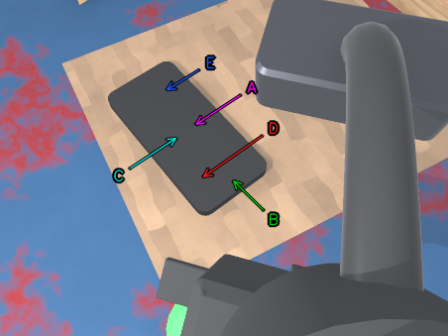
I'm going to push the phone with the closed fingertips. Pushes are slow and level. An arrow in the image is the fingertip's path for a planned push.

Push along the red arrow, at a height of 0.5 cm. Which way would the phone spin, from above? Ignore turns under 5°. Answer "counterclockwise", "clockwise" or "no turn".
clockwise
